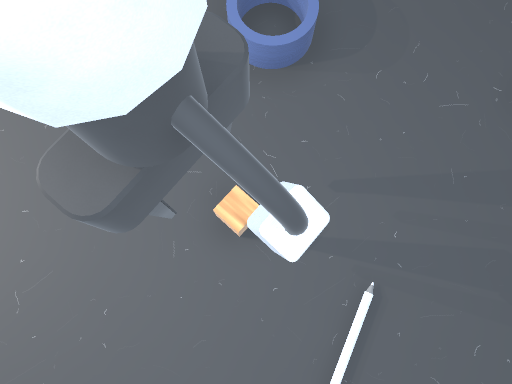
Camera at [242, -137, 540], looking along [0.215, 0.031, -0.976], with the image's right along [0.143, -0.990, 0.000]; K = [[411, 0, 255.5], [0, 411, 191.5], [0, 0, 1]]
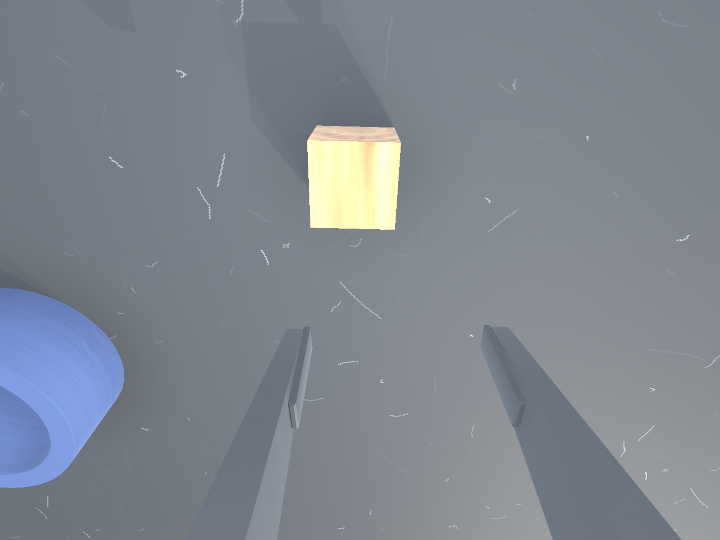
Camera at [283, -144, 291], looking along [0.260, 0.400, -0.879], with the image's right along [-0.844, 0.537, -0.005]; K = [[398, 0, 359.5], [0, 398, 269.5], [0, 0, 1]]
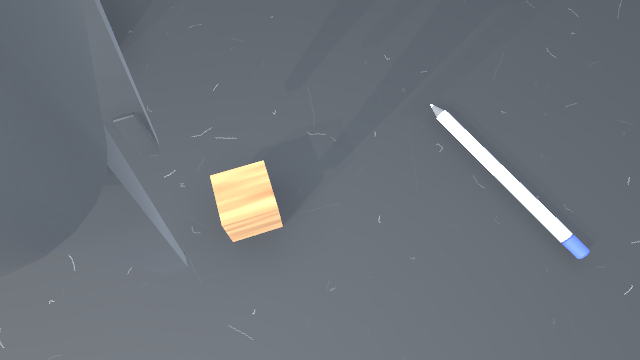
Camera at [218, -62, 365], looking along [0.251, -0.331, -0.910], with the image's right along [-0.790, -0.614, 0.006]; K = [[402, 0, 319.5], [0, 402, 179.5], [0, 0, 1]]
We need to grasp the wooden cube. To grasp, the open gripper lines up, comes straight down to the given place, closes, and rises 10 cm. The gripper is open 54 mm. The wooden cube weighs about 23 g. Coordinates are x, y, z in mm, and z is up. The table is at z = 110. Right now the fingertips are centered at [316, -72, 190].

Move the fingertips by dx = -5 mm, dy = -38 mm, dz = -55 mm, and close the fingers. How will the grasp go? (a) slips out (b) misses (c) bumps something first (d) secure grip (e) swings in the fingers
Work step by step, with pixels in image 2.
Open fingertips: [281, 182] and [416, 180]
Their height above the table: 25 mm
Way in: clear.
The fingers overlap it by 9 mm from their tips.
Width at the pads: 33 mm
Once gripped, the pads press on it head-on.
Weight: about 23 g
Center of mass: [354, 175], 0 mm horizontally from the middle of where it's gripped
The pads can hold that.
Answer: d

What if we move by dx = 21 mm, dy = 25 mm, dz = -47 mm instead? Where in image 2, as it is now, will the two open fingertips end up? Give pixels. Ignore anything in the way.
[316, 328] and [433, 327]
